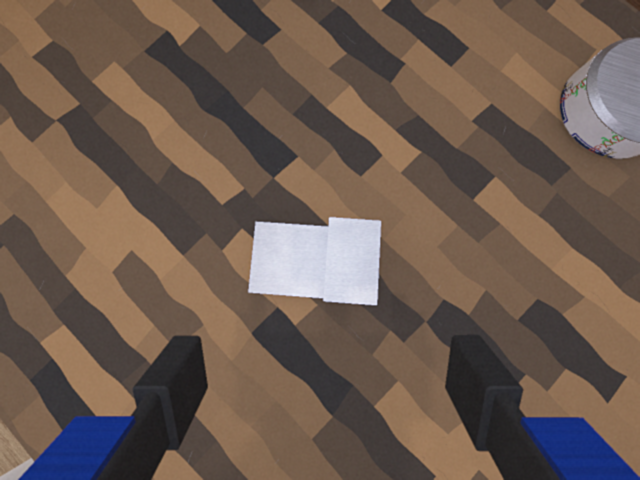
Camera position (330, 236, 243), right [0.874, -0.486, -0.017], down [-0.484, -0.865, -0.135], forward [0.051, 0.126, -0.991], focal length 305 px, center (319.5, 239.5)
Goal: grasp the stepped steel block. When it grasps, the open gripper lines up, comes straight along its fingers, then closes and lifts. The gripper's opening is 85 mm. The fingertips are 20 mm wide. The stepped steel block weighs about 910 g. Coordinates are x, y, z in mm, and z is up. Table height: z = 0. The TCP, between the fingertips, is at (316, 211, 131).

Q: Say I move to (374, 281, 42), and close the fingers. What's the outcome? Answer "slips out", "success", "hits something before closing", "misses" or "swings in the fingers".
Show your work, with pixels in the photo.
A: Open fingertips: (286, 191) and (412, 190)
Their height above the table: 42 mm
Way in: clear.
Between the pads: nothing. They close 6 mm to the side of it.
Answer: misses
